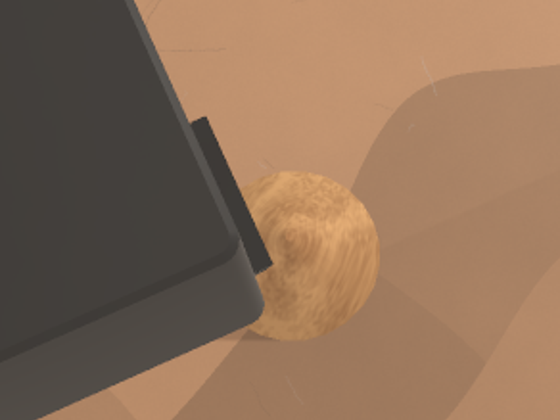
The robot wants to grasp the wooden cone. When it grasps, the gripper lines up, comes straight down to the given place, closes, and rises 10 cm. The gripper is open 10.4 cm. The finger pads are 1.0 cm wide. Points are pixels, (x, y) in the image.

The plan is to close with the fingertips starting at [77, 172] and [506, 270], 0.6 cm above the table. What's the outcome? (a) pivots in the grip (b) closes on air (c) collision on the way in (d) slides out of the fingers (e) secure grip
d
